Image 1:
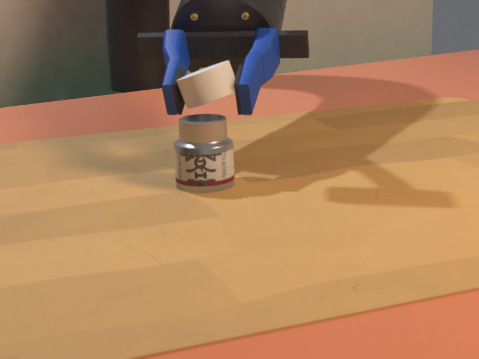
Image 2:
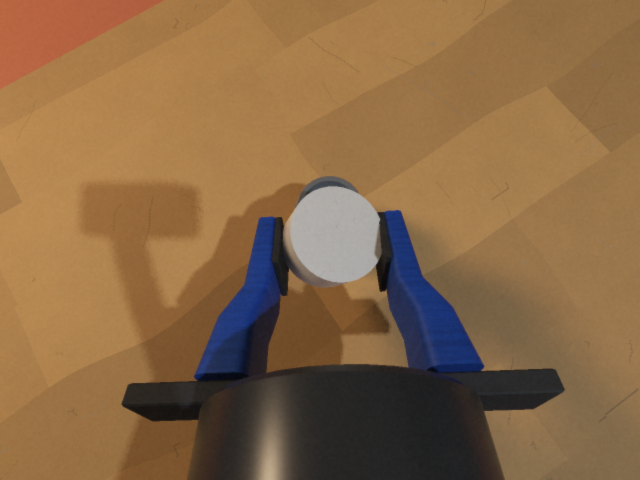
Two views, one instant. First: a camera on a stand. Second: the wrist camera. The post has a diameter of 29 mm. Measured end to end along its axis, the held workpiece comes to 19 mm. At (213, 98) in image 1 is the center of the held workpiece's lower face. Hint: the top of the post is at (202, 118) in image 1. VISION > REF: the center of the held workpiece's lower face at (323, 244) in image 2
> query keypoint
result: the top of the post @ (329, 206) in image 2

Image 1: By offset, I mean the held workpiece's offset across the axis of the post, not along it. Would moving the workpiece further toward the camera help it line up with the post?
Yes

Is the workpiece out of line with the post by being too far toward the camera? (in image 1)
No

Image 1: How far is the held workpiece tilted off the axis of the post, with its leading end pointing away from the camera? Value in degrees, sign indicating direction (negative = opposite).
-4.5

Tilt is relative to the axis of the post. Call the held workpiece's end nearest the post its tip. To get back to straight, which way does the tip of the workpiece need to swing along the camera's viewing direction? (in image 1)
Away from the camera

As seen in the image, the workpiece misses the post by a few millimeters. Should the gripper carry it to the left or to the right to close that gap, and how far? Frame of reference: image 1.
To the left, 7 mm

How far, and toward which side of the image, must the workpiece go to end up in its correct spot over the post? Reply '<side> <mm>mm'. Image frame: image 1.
left 7mm

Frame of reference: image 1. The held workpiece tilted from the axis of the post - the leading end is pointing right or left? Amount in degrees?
Right, 18.3°

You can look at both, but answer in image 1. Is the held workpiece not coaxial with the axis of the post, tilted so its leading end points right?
Yes
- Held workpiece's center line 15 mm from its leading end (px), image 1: (204, 75)
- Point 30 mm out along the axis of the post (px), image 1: (200, 67)
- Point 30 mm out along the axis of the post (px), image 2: (327, 178)
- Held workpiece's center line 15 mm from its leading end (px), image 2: (335, 235)
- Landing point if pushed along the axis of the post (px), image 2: (324, 248)
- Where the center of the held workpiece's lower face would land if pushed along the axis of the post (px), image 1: (213, 112)
